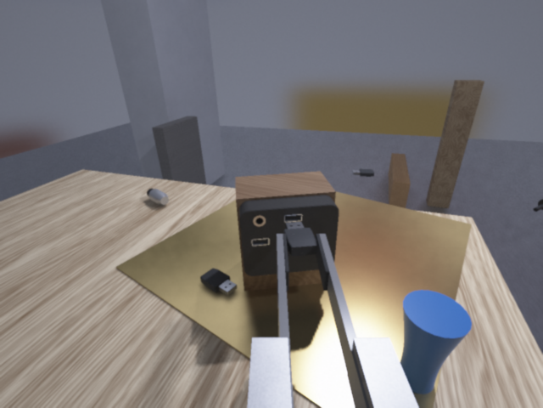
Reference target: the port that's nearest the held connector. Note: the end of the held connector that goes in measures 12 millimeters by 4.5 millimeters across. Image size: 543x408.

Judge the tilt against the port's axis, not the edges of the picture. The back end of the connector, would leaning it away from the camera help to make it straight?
Yes
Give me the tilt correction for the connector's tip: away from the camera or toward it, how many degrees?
Toward the camera, 2°
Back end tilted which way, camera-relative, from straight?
Toward the camera.
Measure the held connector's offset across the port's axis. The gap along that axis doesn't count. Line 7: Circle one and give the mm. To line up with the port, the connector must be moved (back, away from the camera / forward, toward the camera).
Forward, toward the camera, 1.6 mm
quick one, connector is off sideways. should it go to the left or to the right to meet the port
to the right
